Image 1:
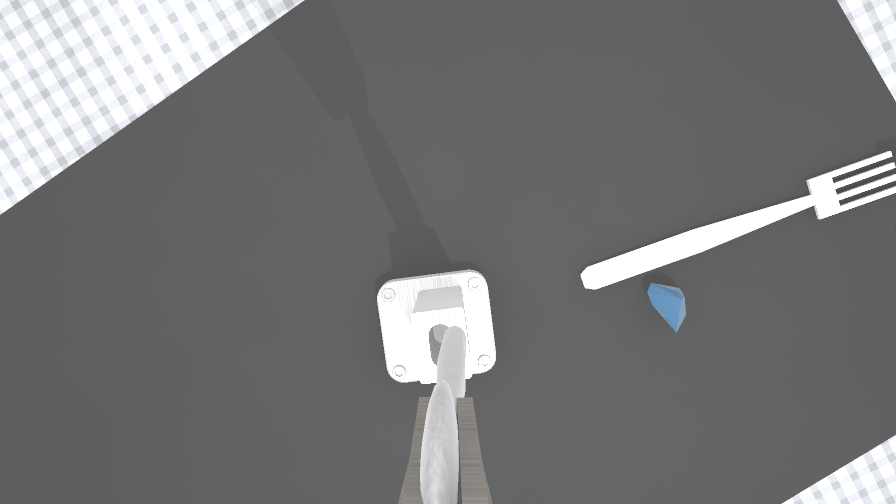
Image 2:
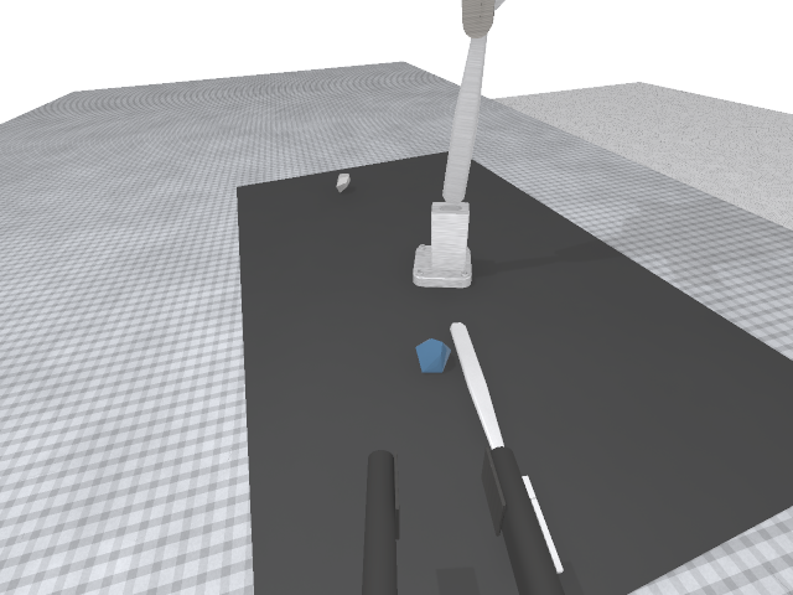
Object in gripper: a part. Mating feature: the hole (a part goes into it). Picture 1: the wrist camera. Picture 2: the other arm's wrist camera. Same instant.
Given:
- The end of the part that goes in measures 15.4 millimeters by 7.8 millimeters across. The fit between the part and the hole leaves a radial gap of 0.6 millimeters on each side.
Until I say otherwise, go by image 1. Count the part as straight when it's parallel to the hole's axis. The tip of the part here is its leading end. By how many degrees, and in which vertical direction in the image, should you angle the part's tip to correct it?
6° up
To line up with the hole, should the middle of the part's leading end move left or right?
left
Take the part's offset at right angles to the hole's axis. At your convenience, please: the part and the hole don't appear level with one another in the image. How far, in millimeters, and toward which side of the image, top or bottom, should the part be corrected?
Toward the bottom, 1.8 mm
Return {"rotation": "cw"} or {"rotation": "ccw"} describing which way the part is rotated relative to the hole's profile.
{"rotation": "cw"}
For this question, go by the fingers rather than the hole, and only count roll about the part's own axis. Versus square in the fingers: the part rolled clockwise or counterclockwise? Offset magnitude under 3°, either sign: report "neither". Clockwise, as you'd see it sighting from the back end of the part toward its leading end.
neither
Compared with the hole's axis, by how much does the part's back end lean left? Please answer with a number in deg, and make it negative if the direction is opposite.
1
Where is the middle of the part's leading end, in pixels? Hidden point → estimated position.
[454, 345]
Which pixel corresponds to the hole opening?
[441, 345]
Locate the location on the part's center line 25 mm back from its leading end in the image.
[453, 357]
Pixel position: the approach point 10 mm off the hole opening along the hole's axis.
[441, 353]
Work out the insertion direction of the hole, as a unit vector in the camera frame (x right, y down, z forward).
[0.01, -0.11, 0.99]
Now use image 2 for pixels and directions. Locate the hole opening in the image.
[450, 208]
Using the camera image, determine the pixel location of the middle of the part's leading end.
[452, 202]
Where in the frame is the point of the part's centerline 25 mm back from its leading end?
[458, 167]
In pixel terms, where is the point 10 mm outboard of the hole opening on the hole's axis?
[450, 195]
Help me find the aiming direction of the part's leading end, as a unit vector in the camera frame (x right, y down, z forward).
[-0.06, 0.77, 0.63]
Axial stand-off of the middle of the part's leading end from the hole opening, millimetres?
7.0 mm
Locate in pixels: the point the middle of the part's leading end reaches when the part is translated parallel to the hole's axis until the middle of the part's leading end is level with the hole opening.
[451, 211]
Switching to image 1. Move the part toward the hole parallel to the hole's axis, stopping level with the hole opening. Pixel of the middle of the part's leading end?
[454, 341]
